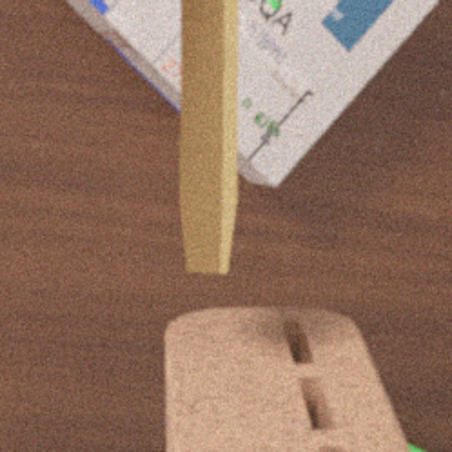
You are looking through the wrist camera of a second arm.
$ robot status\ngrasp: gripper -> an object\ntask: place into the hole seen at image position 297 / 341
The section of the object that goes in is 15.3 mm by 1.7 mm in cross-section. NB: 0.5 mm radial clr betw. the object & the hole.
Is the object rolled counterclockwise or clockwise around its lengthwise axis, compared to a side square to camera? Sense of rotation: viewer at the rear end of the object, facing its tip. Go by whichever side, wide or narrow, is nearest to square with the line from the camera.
Counterclockwise

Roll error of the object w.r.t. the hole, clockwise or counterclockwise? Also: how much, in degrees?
Counterclockwise, 16°

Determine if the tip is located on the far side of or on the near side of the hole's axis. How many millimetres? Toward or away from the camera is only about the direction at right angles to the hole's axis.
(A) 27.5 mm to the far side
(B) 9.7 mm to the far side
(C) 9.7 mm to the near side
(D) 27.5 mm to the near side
C

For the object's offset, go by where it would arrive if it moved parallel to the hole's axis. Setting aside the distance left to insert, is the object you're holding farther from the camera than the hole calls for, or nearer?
Nearer

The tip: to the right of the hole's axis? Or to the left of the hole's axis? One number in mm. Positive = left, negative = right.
11.1

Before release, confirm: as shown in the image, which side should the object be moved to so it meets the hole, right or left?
Right

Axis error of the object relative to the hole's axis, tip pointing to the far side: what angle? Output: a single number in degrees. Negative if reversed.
-16

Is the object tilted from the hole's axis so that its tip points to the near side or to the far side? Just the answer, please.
Near side
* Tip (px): (206, 272)
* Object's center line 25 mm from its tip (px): (208, 49)
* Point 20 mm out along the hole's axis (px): (301, 183)
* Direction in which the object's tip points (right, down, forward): [-0.01, 0.98, 0.20]
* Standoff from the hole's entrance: 11.8 mm
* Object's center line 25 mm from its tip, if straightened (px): (206, 50)
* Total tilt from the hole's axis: 16°
